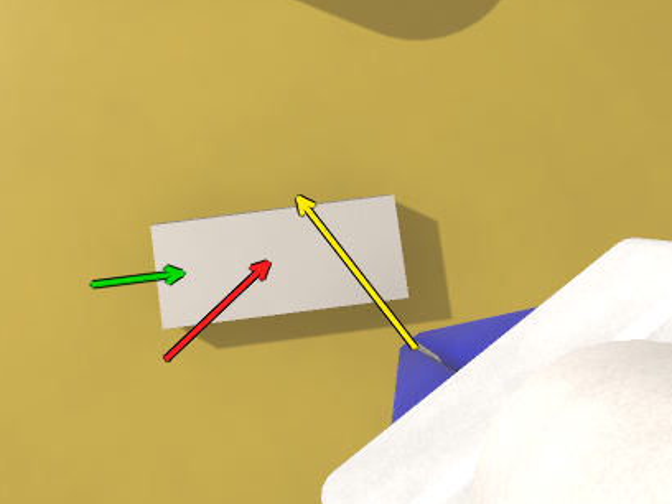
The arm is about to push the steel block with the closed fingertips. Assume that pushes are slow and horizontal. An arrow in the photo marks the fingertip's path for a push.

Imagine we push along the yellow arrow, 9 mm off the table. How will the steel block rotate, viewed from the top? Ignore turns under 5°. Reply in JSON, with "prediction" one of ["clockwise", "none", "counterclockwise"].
{"prediction": "counterclockwise"}
